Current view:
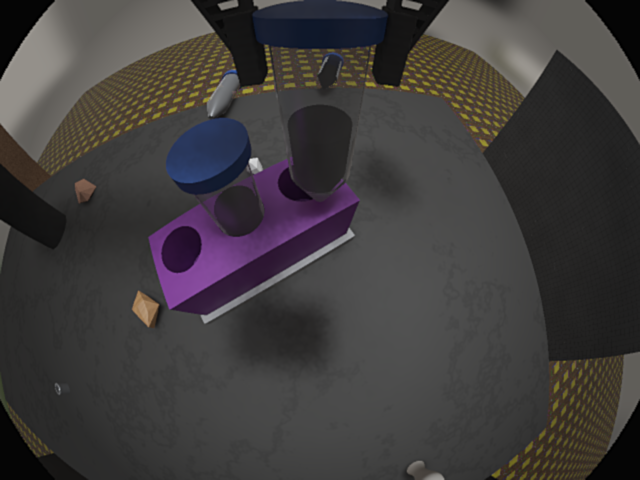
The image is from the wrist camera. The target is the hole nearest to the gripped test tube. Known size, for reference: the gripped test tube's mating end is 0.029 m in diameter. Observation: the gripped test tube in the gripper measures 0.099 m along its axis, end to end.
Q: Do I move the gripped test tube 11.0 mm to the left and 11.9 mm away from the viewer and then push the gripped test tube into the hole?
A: Not yet. Swing the gripped test tube's tail end 3° to the right, pivoting on its tip. Then make that move, and slide it straight in.
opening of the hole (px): (301, 181)
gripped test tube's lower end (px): (320, 196)
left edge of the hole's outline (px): (277, 181)
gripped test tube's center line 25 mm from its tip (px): (320, 169)
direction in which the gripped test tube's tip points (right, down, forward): [0.00, 0.35, 0.94]
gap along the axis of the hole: 1.5 mm
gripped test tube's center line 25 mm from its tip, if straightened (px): (322, 168)
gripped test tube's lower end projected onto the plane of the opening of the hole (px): (319, 197)
